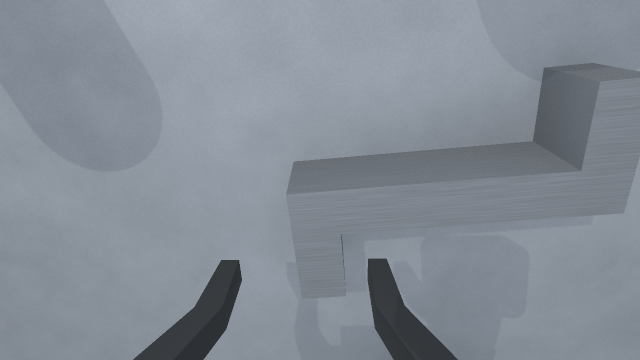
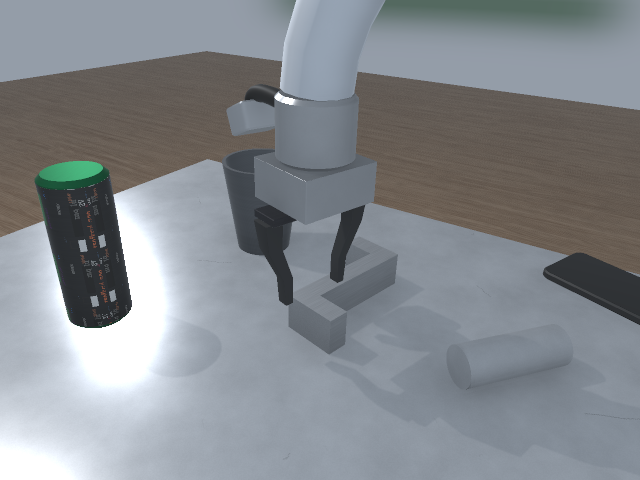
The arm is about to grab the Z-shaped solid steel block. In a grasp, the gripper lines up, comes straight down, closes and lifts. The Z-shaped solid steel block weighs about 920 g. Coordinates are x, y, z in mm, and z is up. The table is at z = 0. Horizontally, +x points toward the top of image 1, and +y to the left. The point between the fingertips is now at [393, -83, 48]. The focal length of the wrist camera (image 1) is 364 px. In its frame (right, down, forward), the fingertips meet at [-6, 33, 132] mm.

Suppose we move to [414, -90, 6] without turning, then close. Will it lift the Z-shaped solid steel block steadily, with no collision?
No

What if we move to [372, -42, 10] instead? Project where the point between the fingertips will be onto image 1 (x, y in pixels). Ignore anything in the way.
[222, 254]

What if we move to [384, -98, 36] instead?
[343, 268]
